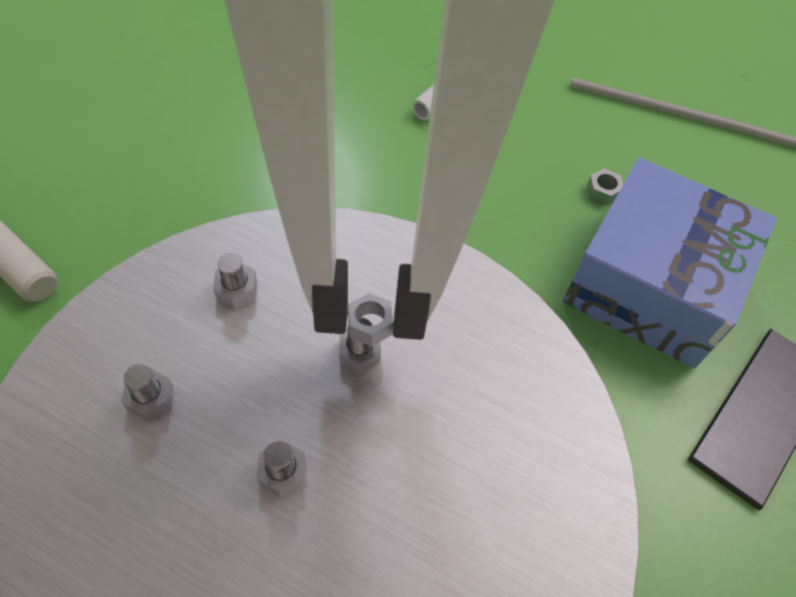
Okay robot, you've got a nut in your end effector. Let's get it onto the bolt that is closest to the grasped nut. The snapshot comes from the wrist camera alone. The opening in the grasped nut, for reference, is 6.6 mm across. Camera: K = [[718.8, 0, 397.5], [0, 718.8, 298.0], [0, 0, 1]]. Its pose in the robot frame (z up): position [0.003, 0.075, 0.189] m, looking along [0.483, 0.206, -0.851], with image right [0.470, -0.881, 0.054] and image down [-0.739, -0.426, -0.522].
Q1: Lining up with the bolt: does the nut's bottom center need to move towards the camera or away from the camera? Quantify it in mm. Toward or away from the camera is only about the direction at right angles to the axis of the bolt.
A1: away, 0.5 mm
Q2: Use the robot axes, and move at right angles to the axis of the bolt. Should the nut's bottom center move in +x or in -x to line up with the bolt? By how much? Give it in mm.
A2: -x, 0.6 mm
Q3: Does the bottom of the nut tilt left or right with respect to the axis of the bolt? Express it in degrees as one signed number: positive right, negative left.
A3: 3
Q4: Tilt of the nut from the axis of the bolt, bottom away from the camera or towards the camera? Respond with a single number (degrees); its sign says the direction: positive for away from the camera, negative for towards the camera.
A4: -5
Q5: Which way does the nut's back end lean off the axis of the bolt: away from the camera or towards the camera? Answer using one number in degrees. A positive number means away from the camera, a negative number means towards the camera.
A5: 5
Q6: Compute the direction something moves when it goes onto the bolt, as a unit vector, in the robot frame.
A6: [0.00, 0.00, -1.00]
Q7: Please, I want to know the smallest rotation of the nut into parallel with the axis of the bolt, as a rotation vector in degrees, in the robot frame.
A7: [5, -3, 0]
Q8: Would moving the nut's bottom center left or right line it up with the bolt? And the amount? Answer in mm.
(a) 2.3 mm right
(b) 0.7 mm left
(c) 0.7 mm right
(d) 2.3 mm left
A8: d
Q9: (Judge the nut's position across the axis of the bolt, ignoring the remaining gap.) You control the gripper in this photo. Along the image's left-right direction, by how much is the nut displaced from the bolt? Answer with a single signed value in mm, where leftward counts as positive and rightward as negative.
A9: -2.3 mm
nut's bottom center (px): (370, 326)
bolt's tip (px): (360, 327)
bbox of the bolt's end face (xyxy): [347, 316, 373, 338]
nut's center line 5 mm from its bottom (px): (370, 313)
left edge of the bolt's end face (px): (347, 327)
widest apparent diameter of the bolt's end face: 26 px
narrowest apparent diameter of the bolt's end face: 22 px
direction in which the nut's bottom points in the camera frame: [0.00, 0.59, 0.81]
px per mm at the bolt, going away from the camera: 3.9
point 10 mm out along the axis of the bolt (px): (360, 304)
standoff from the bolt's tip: 1.7 mm
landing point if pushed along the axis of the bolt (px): (370, 329)
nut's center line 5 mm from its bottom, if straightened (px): (371, 315)
